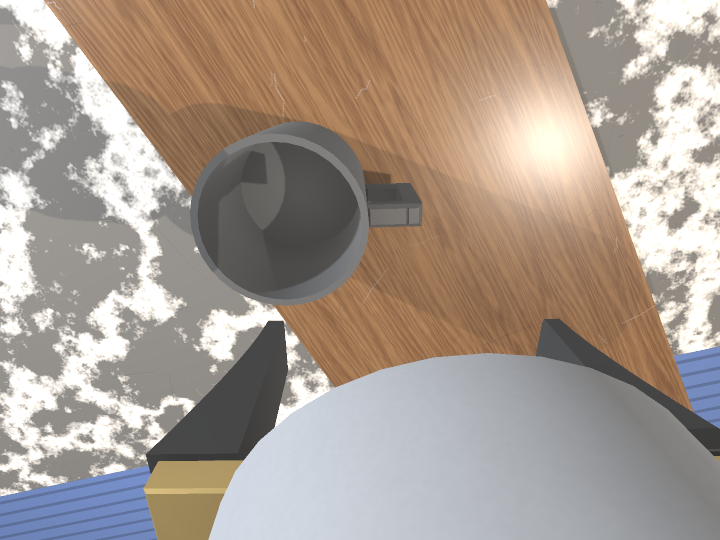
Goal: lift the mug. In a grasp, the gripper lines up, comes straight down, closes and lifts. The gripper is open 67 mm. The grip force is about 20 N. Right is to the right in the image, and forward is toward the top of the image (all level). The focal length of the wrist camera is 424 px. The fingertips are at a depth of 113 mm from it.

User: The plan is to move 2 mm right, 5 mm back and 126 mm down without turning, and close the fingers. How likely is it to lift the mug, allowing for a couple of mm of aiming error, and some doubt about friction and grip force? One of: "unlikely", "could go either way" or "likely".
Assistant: likely

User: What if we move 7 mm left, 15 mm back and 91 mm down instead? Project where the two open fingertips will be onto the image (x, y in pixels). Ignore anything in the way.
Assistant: (302, 267) and (442, 267)

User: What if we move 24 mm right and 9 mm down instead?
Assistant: (374, 328) and (609, 326)
